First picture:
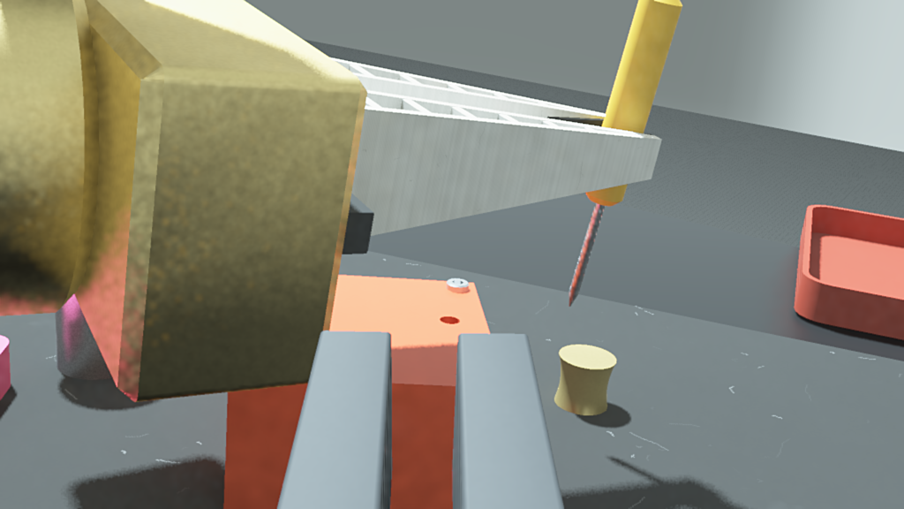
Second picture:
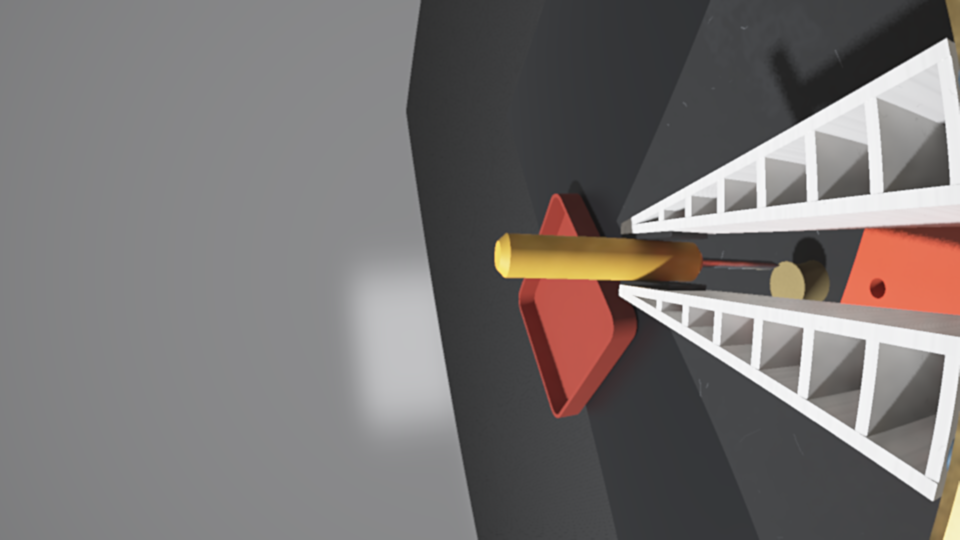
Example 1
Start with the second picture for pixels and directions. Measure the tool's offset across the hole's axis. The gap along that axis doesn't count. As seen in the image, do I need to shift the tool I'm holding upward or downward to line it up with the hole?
downward

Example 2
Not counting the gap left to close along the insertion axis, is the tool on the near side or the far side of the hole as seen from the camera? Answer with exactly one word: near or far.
far

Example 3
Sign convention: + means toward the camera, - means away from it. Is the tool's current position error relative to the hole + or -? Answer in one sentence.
The error is -.

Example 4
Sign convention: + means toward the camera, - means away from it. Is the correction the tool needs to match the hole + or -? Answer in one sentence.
The correction is +.

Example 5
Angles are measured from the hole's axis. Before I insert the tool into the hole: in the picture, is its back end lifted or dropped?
Lifted

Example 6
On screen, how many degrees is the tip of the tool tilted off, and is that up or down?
6°, down

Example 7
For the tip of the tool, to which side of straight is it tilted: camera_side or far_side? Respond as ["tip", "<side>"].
["tip", "camera_side"]
